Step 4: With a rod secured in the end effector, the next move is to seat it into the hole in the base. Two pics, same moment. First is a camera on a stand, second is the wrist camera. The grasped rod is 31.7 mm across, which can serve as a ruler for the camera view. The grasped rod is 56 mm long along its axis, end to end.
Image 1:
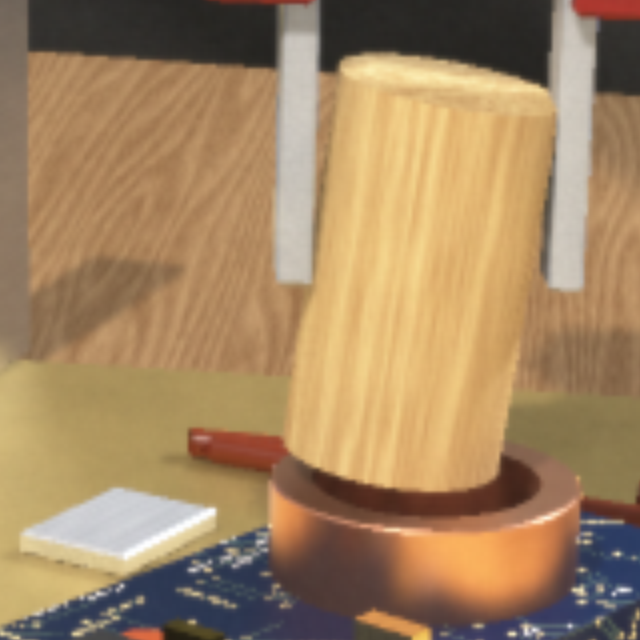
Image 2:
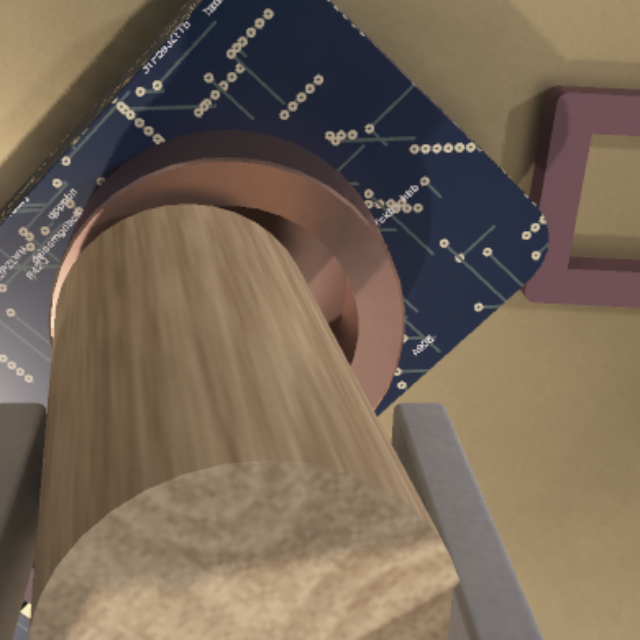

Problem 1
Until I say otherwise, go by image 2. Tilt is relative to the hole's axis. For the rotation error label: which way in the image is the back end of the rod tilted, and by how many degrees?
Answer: Right, 7°
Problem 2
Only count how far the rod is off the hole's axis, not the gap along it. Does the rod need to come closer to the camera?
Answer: No.
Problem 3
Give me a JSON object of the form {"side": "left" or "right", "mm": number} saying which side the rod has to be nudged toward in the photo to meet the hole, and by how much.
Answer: {"side": "right", "mm": 5.4}
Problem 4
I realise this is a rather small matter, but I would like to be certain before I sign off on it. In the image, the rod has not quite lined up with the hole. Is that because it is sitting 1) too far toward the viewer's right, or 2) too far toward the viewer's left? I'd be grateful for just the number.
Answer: 2
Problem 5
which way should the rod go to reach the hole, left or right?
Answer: right
